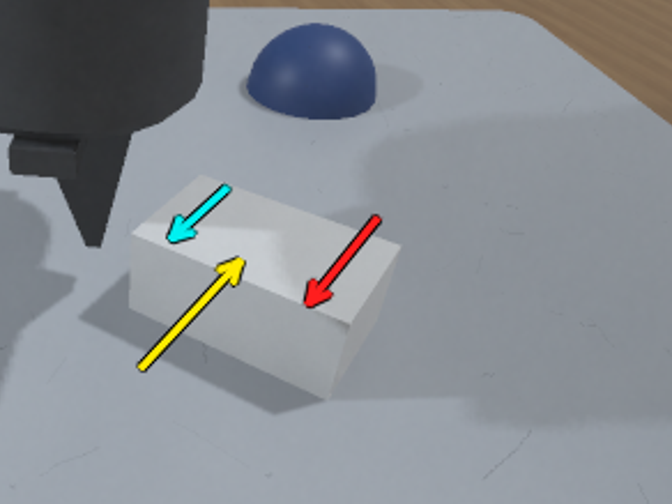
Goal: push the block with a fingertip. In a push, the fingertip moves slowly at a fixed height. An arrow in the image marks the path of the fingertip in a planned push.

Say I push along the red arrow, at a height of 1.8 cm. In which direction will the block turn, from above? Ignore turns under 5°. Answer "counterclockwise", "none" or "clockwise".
clockwise

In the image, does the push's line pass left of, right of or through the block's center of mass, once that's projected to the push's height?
Right of it

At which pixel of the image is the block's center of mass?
(258, 278)

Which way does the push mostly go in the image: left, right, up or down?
down
